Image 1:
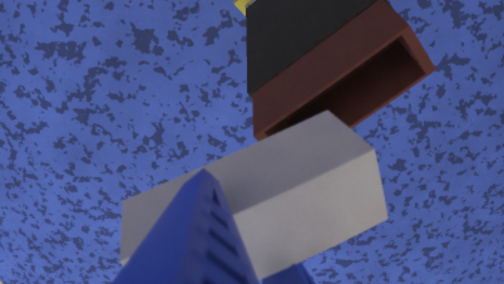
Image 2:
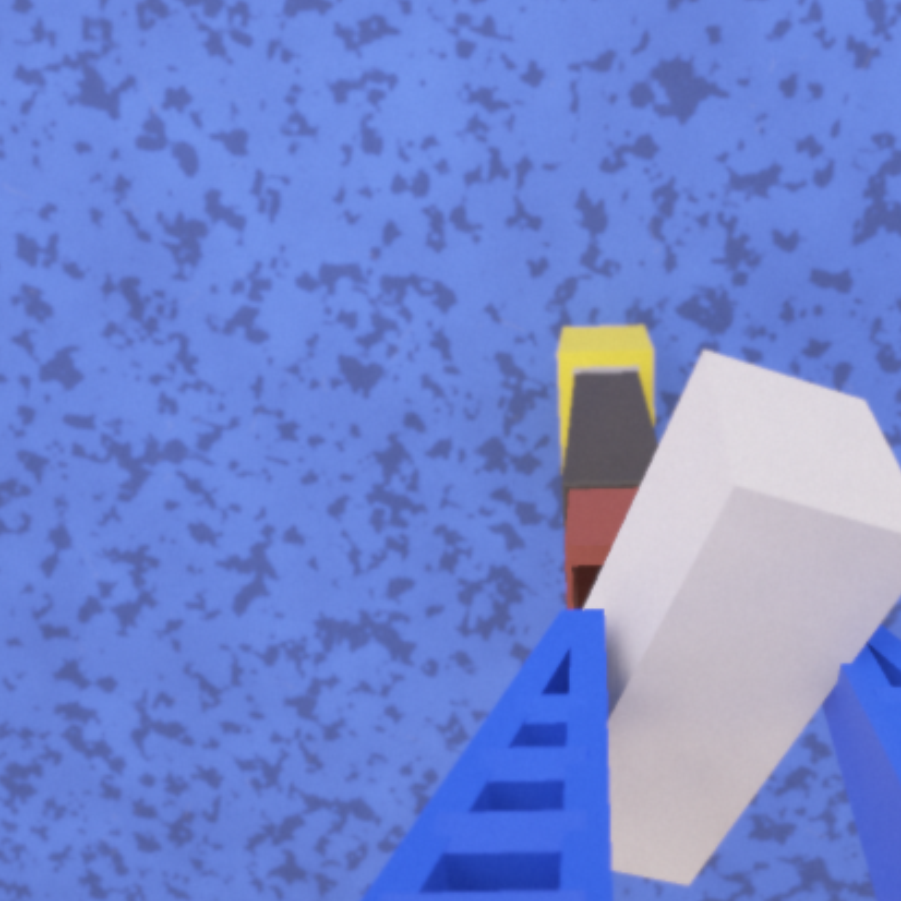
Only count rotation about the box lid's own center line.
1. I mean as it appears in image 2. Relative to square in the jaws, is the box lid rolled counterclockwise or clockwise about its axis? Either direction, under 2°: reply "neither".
Clockwise
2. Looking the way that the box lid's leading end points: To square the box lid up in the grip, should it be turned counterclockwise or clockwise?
Counterclockwise
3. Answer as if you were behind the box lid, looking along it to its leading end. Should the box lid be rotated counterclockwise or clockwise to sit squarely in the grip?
Counterclockwise
